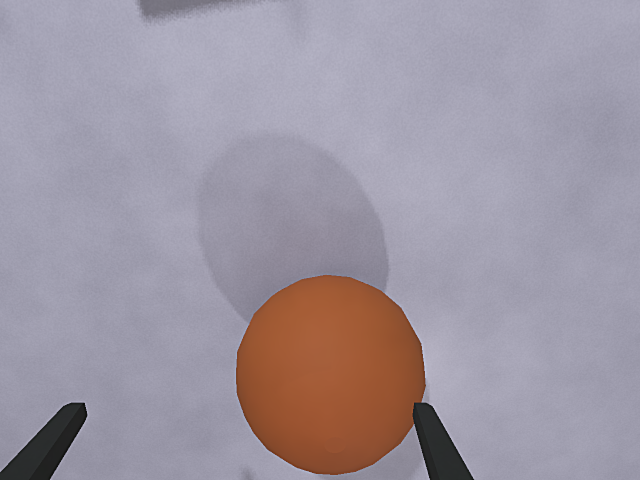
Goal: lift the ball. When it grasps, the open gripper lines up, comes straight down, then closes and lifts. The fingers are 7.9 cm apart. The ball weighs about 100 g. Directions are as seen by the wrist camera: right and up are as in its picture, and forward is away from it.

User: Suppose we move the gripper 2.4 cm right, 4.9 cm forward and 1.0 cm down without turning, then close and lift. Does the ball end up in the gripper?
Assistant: Yes.

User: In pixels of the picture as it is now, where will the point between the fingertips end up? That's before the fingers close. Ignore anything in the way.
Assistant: (339, 383)

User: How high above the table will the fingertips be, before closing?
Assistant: 4.3 cm
